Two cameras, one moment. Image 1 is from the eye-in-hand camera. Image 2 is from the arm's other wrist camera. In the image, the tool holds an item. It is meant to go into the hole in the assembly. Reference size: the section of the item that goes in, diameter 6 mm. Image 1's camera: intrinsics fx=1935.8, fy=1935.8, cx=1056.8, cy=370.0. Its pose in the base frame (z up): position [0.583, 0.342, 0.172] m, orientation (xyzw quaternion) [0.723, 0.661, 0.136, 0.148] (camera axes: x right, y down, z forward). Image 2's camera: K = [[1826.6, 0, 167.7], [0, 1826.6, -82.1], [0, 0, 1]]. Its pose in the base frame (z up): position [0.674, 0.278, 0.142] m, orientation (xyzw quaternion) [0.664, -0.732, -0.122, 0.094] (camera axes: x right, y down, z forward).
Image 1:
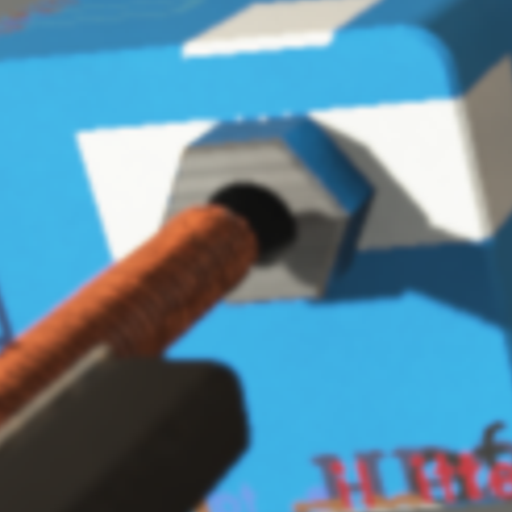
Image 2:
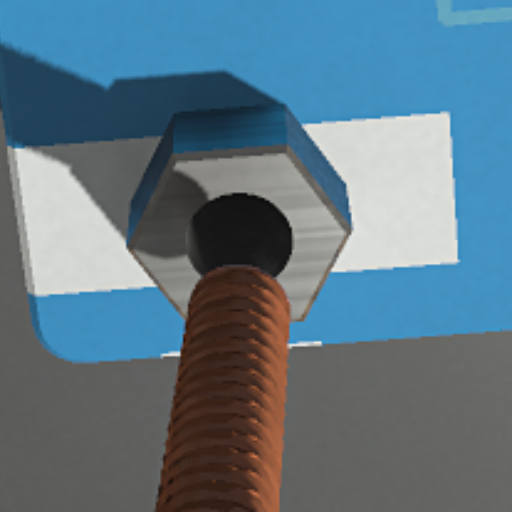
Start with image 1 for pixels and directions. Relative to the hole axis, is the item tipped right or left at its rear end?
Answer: right
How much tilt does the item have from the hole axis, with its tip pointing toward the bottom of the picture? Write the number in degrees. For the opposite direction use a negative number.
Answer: 3
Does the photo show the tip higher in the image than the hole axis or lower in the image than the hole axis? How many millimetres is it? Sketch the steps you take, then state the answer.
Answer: Tip at (213, 246), hole at (250, 225)
Gap along the axis ≈ 6.4 mm
Pushed straight in, it lands at (249, 215)
Its miss has a component of 9.8 px toward the top of the picture
Scale that way ≈ 13.76 px/mm
Offset = 9.8 / 13.76 = 0.7 mm
Final answer: higher, 0.7 mm
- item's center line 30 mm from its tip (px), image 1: (21, 407)
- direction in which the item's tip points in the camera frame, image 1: [-0.07, -0.34, 0.94]
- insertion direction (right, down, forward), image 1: [0.00, -0.39, 0.92]
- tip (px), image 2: (239, 306)
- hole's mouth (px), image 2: (239, 241)
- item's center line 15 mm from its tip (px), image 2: (221, 474)
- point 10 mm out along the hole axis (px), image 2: (241, 327)
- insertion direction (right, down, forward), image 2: [0.02, -0.30, 0.95]
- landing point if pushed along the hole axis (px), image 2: (238, 252)
